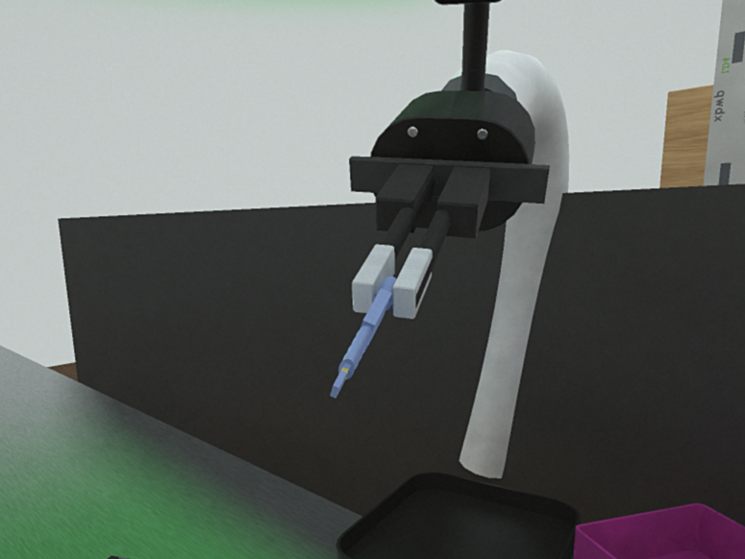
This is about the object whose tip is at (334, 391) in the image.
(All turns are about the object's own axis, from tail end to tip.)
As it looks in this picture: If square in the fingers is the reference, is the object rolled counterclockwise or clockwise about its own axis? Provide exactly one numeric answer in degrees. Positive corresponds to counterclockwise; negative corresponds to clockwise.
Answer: -18.5
